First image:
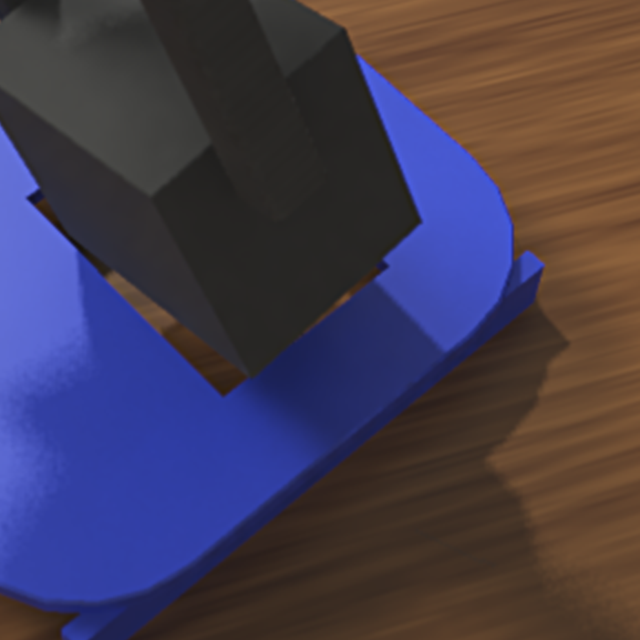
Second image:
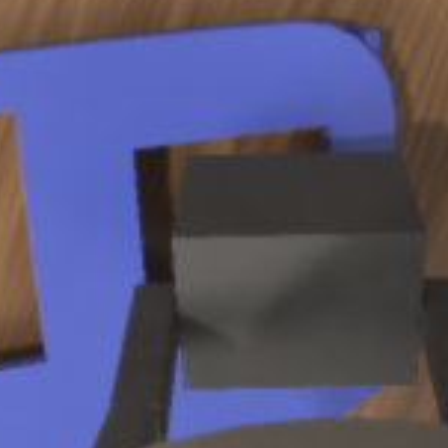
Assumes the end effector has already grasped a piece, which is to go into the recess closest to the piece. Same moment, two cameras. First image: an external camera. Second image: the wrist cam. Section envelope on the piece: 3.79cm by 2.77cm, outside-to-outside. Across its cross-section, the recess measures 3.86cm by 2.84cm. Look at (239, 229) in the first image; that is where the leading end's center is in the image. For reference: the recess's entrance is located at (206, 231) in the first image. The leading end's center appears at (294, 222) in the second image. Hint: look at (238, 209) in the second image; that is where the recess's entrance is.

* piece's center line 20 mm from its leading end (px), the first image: (182, 118)
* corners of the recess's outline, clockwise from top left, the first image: (25, 197), (191, 80), (390, 266), (222, 398)
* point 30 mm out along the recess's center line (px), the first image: (204, 91)
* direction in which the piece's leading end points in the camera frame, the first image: [0.30, 0.59, 0.75]
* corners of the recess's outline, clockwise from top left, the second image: (132, 149), (330, 123), (334, 263), (145, 296)
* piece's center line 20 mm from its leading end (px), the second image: (297, 276)
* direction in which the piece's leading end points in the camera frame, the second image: [0.00, -0.48, 0.88]
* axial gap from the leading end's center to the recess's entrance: 10.2 mm
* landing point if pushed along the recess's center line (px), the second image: (274, 208)
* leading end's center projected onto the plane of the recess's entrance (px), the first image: (238, 272)
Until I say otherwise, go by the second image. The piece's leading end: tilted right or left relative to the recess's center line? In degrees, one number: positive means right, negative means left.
19.3
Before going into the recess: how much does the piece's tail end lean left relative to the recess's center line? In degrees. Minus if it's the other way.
19.3
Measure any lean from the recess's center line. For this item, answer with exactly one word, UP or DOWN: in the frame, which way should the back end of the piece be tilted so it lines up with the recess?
UP
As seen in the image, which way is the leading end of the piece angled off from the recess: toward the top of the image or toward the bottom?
top
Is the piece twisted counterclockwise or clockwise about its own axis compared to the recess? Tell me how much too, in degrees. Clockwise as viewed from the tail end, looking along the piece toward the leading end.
0.0°
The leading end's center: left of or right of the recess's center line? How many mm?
7.3 mm right
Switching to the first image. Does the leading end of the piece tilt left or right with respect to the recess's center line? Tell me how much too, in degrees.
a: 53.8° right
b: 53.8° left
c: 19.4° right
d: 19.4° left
c
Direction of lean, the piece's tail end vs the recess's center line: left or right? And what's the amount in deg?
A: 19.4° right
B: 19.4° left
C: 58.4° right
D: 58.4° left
B
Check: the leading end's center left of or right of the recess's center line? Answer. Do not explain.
right
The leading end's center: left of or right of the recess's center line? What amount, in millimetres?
4.1 mm right
